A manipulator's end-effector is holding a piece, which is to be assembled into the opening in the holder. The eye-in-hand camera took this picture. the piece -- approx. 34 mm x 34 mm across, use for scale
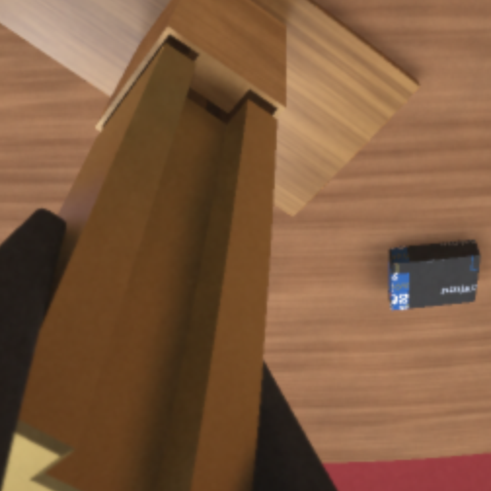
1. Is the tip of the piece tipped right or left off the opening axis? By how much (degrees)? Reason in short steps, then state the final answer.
Tip at [185, 126]
50 mm back along its center line: [148, 251]
If it were straight, that would be at [149, 250]
The difference has a component of 0.3 px left
At about 5.12 px/mm, that's 0.3 / 5.12 = 0.1 mm
Its rear end leans asin(0.1 / 50) = 0° that way
Answer: 0°
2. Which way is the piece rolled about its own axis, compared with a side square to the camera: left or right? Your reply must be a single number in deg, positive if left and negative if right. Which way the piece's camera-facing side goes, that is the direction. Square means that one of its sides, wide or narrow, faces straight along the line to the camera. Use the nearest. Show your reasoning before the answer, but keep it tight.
Across its tip, its midline runs from [134, 92] to [234, 159]
Square to the camera, that would run from [126, 109] to [243, 143]
So it's rolled about 20° right
Answer: -20
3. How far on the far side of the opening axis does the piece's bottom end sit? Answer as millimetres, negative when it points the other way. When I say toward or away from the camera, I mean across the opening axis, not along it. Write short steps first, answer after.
Tip at [185, 126], opening at [187, 118]
Gap along the axis ≈ 4.6 mm
Pushed straight in, it lands at [187, 117]
Its miss has a component of 0.3 px toward the camera
Scale that way ≈ 3.29 px/mm
Offset = 0.3 / 3.29 = 0.1 mm
Answer: -0.1
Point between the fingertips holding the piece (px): [140, 279]
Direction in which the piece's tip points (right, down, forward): [0.14, -0.46, 0.88]
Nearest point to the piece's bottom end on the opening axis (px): [184, 126]
